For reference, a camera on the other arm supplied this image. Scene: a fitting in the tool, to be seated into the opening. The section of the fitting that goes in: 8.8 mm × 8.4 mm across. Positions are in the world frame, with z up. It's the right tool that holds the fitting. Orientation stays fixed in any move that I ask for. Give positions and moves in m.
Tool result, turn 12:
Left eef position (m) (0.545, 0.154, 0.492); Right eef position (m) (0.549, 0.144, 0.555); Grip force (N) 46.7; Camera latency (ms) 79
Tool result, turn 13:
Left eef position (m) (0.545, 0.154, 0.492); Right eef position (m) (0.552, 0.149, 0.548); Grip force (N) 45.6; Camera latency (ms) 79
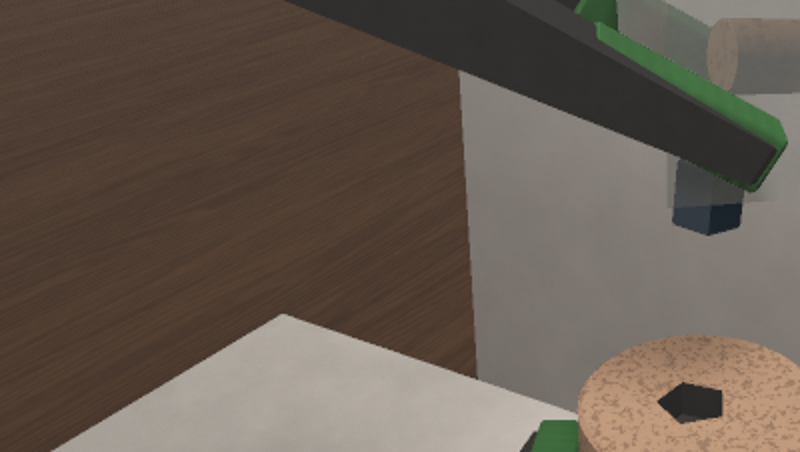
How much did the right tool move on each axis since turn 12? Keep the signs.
(0.003, 0.005, -0.007)

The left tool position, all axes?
(0.545, 0.154, 0.492)
